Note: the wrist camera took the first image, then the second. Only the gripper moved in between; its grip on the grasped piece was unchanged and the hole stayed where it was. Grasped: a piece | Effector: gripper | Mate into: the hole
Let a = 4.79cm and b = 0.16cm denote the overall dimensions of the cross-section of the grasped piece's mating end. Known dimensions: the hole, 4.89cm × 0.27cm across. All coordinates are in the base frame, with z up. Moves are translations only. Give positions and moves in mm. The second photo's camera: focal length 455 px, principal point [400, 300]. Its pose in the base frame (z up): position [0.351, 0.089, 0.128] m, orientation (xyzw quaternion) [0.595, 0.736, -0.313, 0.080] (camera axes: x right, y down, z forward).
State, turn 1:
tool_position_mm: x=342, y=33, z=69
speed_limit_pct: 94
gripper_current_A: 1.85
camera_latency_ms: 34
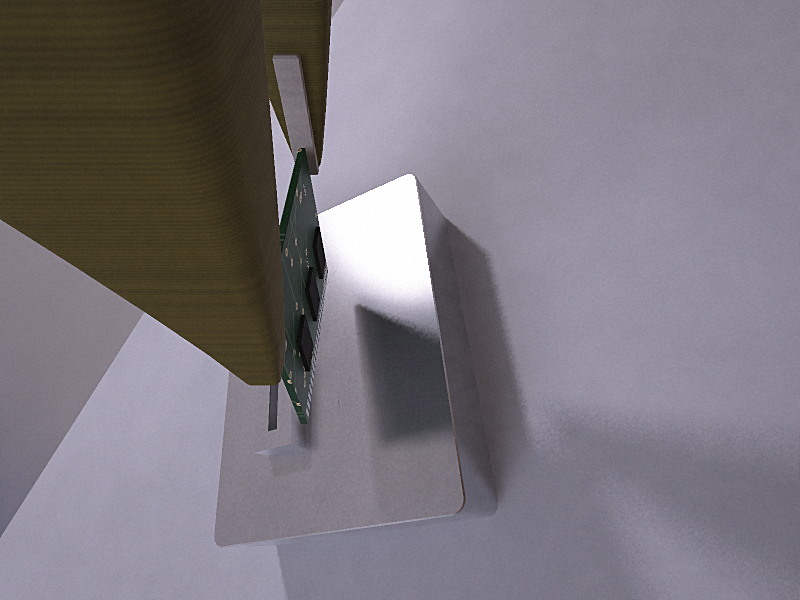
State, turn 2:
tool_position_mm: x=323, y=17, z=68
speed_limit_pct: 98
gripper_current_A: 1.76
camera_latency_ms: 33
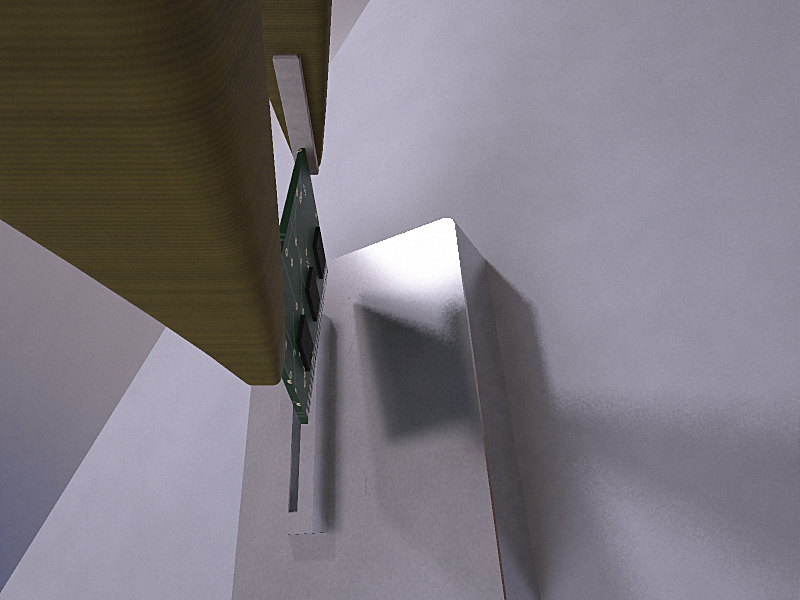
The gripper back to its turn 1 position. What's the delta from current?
x=19, y=16, z=1
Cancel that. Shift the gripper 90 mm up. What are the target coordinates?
x=323, y=17, z=158
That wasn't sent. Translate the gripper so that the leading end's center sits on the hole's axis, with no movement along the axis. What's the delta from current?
x=20, y=-5, z=0
